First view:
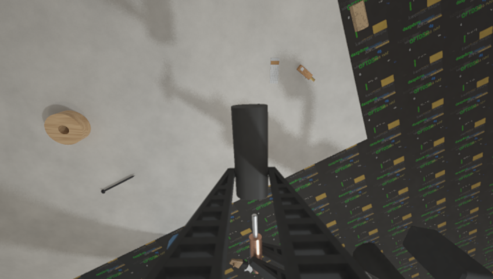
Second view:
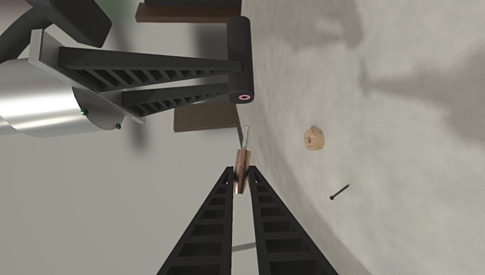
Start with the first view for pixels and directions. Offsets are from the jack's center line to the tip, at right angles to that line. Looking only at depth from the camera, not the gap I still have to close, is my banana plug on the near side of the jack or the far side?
It's on the far side.
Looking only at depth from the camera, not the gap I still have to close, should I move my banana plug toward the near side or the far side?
Toward the near side.
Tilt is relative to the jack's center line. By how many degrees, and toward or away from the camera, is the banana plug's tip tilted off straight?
10 degrees, away from the camera.
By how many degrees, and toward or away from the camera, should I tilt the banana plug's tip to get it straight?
10 degrees, toward the camera.
